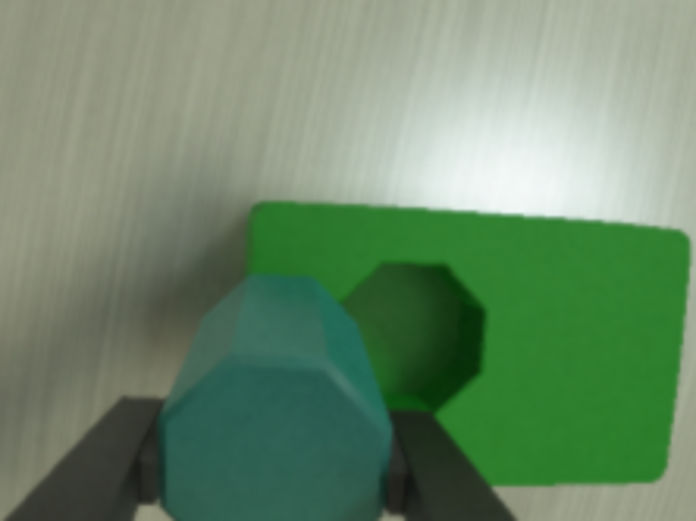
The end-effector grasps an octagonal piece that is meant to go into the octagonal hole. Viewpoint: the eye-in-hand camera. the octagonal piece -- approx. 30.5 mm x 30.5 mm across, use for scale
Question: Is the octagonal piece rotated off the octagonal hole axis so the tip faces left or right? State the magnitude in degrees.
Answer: Right, 6°
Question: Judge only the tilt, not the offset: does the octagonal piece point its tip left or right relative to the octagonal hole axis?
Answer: Right
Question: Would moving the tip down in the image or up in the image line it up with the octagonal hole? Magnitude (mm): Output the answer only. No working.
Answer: Up, 0.9 mm
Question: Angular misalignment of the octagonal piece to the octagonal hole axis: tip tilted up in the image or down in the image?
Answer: Up
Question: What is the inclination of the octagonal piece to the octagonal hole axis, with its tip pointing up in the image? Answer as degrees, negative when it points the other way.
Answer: 3
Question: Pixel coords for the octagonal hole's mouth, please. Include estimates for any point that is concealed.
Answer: (410, 340)
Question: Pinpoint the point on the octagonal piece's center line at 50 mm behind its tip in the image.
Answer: (275, 427)
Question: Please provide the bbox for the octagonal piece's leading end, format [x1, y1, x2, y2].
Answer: [209, 279, 349, 416]
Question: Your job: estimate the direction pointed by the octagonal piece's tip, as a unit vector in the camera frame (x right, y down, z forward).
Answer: [-0.03, -0.28, 0.96]
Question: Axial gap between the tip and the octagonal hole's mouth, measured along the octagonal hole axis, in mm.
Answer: 1.8 mm
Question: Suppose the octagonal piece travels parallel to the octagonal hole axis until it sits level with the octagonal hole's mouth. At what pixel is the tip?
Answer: (278, 347)
